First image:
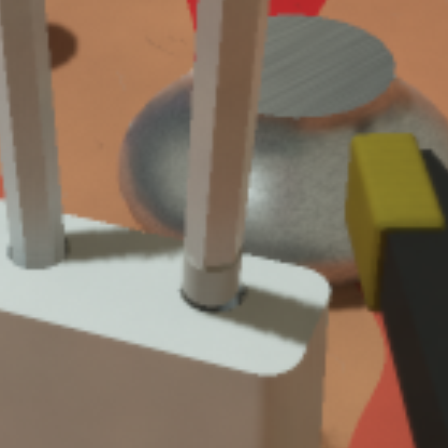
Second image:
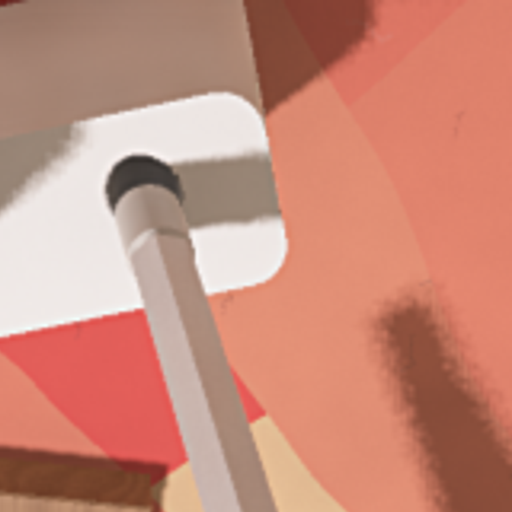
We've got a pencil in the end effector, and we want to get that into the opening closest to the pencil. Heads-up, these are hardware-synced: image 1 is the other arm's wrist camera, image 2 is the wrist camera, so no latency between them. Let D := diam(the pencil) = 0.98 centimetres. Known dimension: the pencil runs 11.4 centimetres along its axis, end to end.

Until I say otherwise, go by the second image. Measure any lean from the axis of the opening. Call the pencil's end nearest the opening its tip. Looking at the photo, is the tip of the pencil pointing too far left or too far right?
It's pointing too far left.
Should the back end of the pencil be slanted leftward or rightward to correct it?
It should be slanted leftward.
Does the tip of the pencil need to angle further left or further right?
Further right
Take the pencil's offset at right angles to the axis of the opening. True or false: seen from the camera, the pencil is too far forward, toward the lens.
False
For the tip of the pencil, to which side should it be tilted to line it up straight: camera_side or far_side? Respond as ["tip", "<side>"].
["tip", "far_side"]
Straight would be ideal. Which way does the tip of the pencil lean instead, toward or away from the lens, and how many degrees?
Toward the lens, 10.3°
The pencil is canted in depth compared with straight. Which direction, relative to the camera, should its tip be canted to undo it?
Away from the camera
